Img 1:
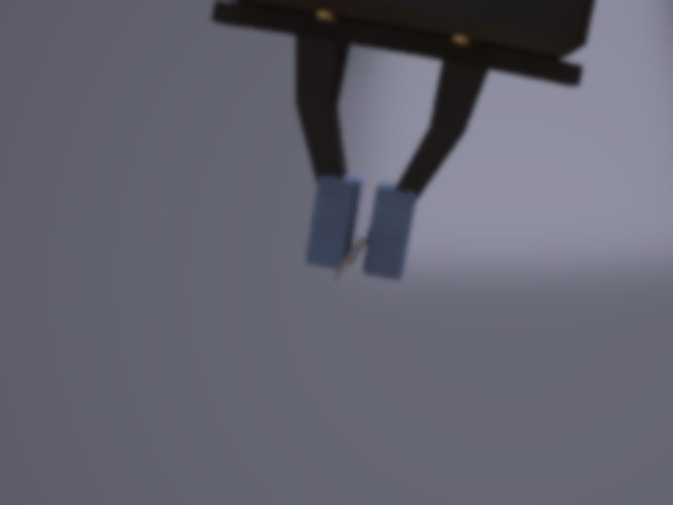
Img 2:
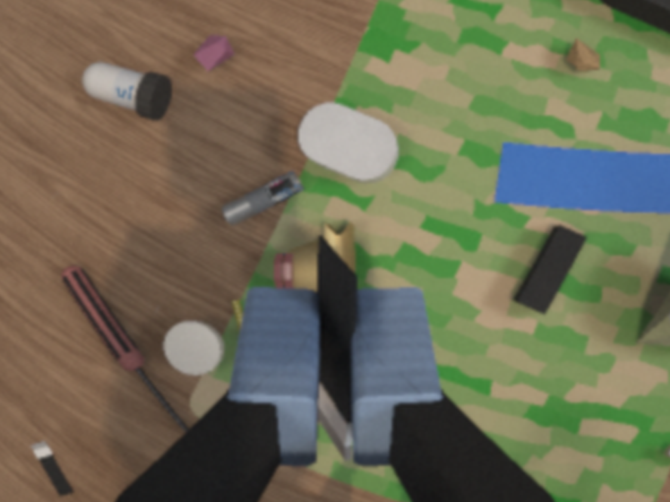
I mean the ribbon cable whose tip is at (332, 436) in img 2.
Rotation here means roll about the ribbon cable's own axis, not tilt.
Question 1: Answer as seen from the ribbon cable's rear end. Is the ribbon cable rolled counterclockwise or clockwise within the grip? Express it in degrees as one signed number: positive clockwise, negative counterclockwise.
-23.1
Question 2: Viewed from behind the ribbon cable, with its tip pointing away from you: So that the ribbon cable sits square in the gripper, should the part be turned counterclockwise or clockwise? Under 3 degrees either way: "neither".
clockwise
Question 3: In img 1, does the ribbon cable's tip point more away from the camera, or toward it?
toward
